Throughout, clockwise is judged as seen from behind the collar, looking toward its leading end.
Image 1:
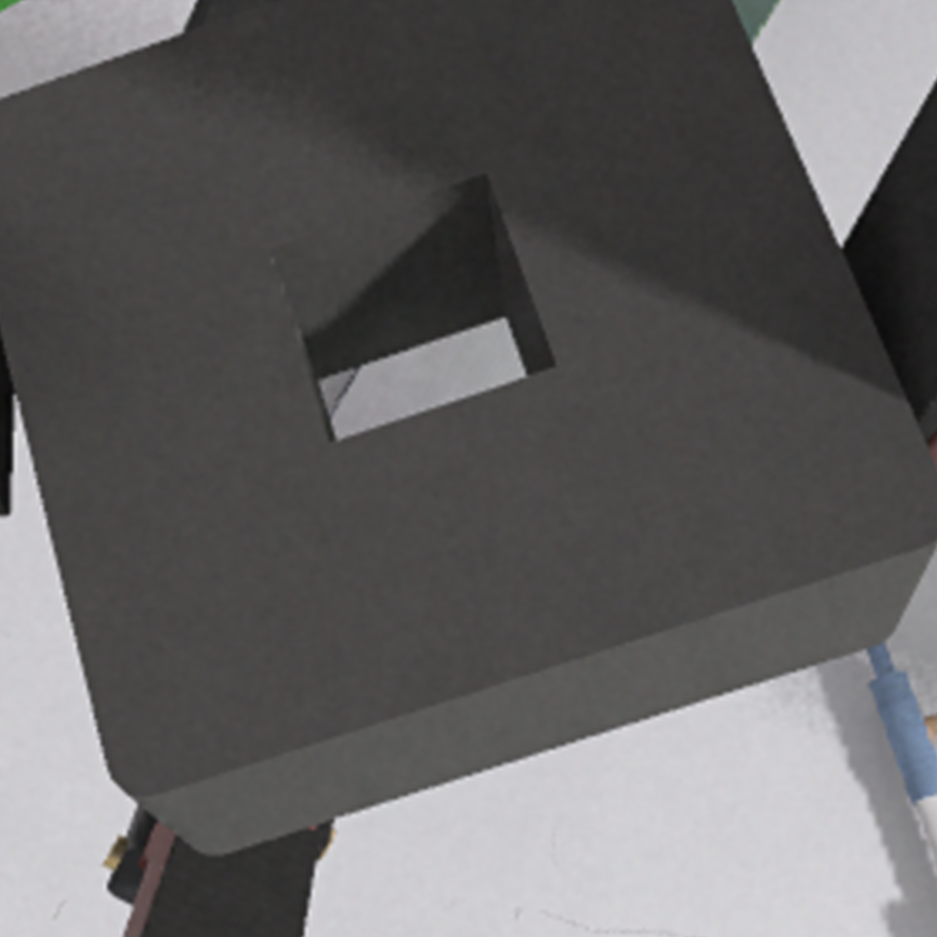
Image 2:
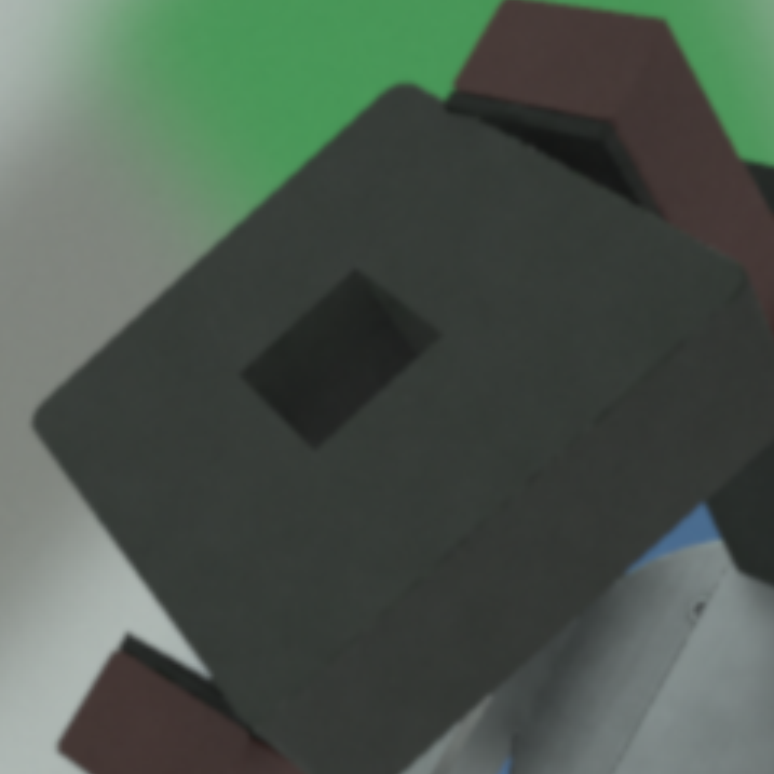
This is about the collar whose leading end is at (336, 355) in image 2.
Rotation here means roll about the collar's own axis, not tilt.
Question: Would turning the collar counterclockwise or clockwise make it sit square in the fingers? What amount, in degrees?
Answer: Clockwise, 16°
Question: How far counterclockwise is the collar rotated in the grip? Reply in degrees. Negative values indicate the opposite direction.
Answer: 16
